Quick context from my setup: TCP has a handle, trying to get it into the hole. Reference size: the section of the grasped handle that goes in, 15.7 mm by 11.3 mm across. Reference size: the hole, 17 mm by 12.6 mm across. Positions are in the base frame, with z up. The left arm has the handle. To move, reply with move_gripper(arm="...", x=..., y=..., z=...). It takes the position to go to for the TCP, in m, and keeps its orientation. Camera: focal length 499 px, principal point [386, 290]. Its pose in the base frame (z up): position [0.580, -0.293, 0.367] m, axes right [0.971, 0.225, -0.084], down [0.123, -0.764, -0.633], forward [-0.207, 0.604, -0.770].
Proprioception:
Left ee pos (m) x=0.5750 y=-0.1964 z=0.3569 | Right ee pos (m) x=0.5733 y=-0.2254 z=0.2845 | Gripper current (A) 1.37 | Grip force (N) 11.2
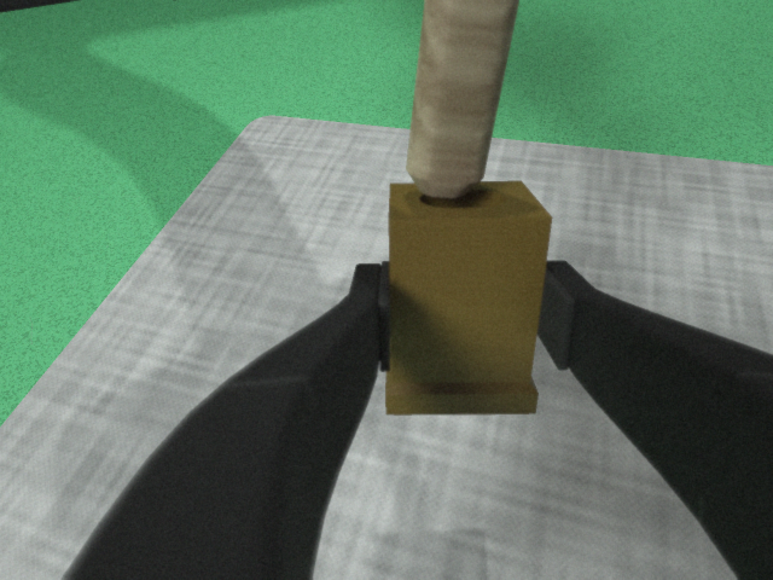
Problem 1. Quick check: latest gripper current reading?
1.37 A
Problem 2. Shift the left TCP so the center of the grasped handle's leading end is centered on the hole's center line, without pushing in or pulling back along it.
move_gripper(arm="left", x=0.5793, y=-0.1980, z=0.3578)
